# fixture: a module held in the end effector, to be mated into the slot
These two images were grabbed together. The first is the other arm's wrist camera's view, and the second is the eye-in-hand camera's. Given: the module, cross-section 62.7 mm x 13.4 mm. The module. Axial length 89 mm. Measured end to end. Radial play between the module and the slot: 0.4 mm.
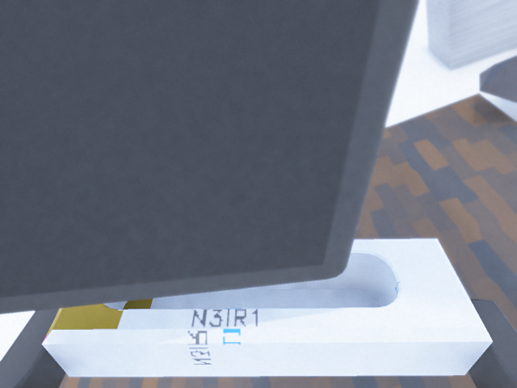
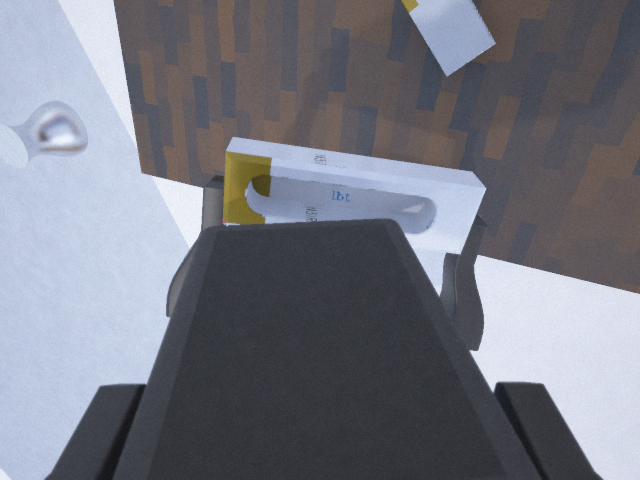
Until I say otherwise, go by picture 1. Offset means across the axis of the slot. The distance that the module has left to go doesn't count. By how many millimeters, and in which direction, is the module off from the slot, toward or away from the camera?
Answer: 4.5 mm toward the camera
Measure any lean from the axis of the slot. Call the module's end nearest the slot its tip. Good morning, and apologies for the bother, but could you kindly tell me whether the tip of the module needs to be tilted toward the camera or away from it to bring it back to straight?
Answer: Away
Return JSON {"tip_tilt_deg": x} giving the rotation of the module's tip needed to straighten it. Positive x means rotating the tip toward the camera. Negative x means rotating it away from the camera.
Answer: {"tip_tilt_deg": -2.6}
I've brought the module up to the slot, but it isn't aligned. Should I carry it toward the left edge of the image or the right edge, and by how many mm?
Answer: The right edge, 13.9 mm
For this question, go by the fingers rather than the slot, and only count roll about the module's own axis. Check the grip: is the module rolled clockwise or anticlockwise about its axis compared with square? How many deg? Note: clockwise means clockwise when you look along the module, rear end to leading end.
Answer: 0.2° anticlockwise
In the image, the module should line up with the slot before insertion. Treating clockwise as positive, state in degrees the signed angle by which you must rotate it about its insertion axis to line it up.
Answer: +9.4°
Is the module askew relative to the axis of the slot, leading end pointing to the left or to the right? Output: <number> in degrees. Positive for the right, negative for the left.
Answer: -3.7
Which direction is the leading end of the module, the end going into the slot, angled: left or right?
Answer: left
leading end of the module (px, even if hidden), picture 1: (174, 269)
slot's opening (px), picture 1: (248, 278)
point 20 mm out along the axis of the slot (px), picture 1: (244, 208)
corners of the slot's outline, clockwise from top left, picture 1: (113, 254), (386, 251), (407, 305), (90, 308)
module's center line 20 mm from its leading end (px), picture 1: (159, 174)
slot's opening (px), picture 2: (342, 206)
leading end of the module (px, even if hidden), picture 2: (301, 239)
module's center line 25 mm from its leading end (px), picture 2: (305, 284)
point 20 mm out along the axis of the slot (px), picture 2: (347, 237)
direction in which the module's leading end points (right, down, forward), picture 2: [-0.08, -0.48, 0.87]
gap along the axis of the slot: 12.4 mm
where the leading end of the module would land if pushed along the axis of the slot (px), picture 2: (302, 220)
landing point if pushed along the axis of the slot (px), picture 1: (184, 308)
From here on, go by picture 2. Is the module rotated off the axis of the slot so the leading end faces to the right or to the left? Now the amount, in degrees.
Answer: 3.7° left
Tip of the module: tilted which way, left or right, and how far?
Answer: 3.7° to the left
